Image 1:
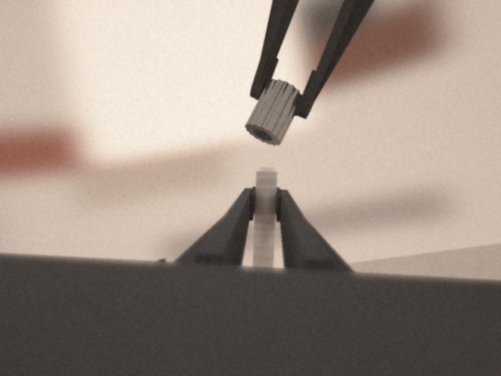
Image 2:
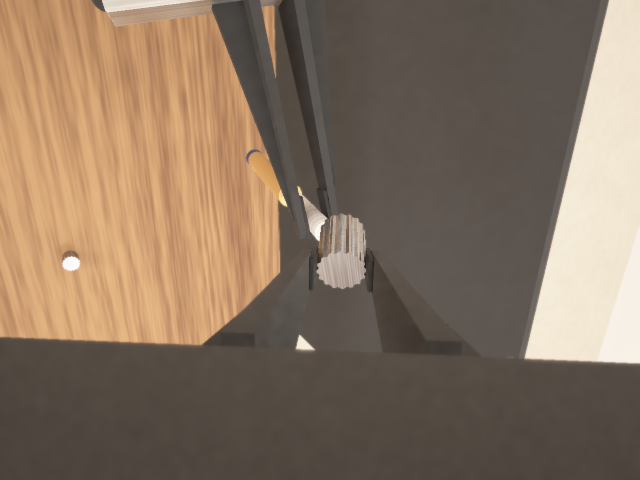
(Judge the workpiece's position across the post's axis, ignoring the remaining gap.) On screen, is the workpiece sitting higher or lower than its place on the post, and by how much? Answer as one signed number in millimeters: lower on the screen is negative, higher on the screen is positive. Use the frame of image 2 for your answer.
+5 mm
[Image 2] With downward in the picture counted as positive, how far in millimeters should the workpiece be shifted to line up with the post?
+5 mm
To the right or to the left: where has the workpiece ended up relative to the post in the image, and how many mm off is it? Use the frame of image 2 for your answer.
To the right, 1 mm
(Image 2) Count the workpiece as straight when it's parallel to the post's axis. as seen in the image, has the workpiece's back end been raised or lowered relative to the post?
it's been lowered.
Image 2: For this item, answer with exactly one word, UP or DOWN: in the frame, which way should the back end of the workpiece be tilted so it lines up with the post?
UP
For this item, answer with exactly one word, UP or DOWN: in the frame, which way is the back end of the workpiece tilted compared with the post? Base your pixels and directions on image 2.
DOWN
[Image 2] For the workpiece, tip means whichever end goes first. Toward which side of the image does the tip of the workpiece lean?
Right
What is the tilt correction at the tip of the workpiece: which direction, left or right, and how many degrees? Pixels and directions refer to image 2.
Left, 21°
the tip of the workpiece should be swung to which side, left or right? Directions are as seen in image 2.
left
